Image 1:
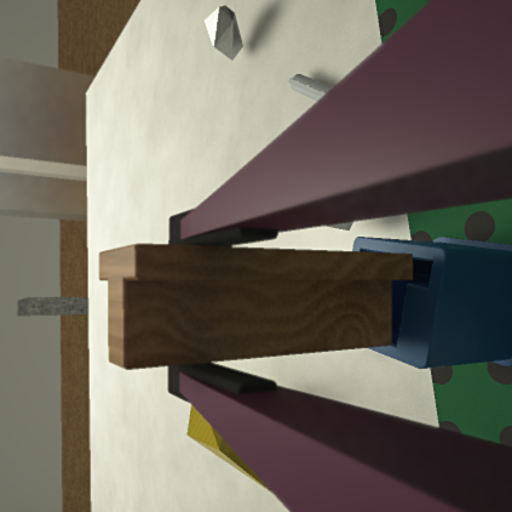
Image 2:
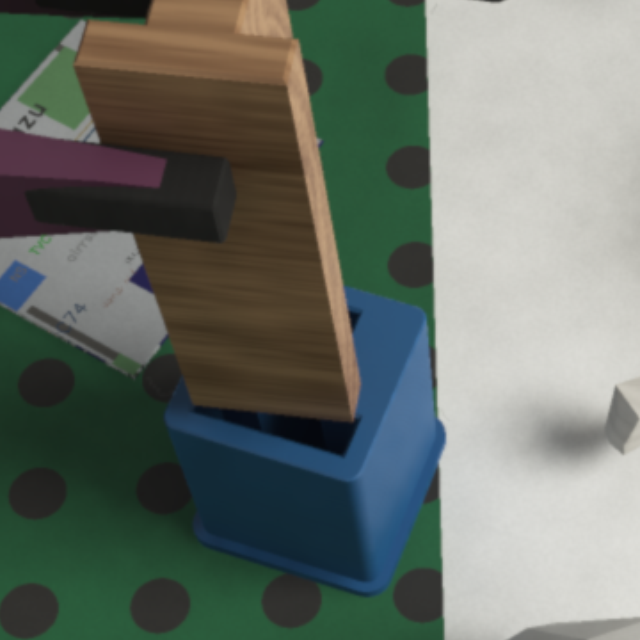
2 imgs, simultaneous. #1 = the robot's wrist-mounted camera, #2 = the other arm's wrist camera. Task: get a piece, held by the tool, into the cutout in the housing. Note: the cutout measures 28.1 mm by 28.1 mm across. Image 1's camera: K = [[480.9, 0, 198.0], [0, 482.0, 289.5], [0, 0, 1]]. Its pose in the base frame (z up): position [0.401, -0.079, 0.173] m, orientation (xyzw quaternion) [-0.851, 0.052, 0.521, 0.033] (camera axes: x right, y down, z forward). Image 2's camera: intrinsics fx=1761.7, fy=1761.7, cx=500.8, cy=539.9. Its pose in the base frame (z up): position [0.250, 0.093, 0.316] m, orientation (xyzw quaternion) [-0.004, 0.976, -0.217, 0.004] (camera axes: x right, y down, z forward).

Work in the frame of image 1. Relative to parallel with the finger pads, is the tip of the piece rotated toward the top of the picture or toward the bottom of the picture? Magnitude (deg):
up, 1 degree
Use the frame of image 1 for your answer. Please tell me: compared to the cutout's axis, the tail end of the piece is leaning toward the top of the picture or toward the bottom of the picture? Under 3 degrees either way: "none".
none
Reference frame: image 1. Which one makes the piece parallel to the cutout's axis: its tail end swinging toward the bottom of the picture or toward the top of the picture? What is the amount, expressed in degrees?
up, 1 degree
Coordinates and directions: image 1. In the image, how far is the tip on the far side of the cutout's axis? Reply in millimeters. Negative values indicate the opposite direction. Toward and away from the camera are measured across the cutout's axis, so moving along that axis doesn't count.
-0.9
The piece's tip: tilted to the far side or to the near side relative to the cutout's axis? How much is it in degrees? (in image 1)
far side, 1 degree
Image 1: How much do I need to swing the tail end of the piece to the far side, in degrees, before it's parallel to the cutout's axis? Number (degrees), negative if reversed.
1
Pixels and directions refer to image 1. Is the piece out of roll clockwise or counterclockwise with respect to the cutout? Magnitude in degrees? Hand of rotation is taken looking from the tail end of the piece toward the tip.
counterclockwise, 11 degrees
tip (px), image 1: (376, 299)
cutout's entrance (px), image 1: (386, 298)
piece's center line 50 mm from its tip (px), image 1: (246, 303)
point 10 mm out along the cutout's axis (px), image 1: (364, 298)
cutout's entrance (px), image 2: (296, 365)
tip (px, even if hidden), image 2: (288, 346)
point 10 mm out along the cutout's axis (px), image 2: (290, 335)
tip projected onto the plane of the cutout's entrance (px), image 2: (292, 362)
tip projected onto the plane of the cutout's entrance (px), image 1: (388, 299)
